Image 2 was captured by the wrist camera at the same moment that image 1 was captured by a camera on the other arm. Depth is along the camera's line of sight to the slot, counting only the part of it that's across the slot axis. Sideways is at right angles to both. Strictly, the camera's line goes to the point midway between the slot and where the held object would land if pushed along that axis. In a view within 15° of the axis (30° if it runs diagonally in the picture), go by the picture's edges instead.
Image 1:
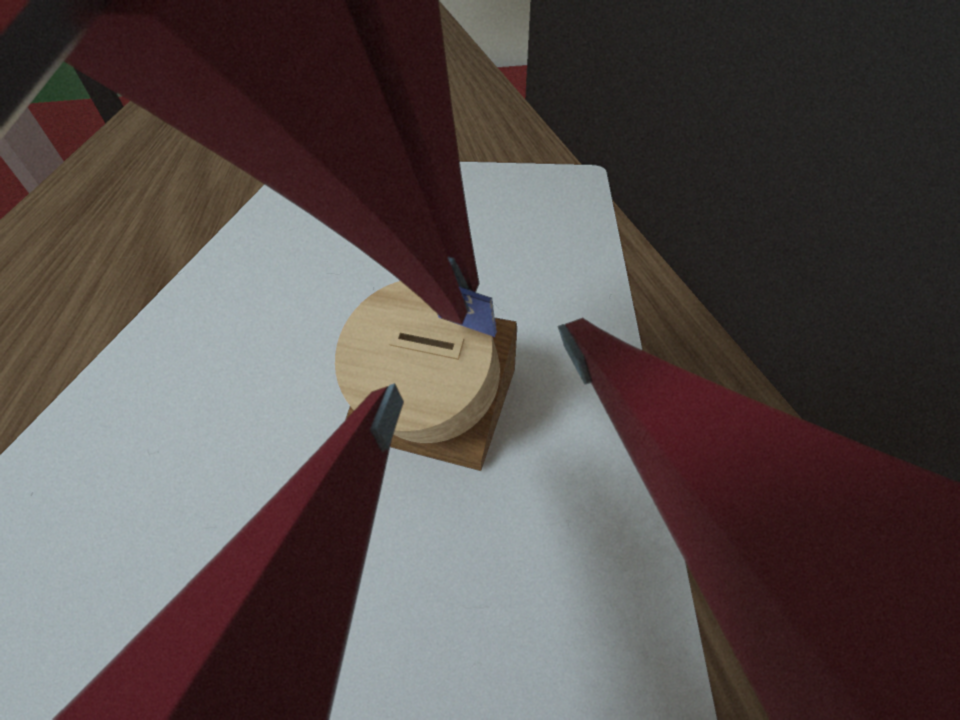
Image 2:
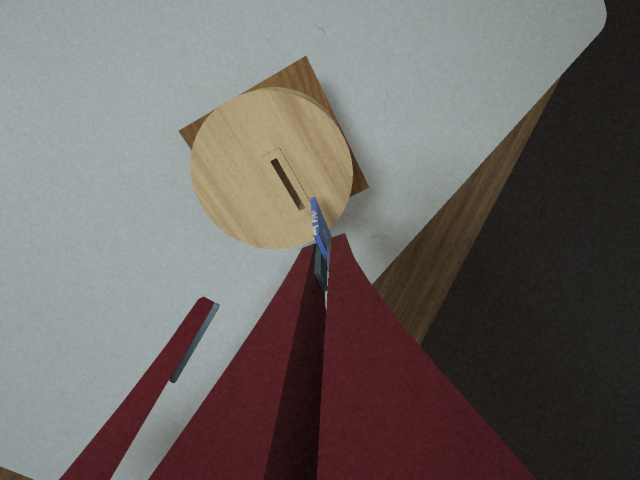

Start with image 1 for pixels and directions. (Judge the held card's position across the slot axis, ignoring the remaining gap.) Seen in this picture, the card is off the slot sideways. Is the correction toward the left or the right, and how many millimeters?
Toward the left, 18.0 mm

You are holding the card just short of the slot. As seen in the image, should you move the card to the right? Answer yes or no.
No

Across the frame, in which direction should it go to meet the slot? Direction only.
left

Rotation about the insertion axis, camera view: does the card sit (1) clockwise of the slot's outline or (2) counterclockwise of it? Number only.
1
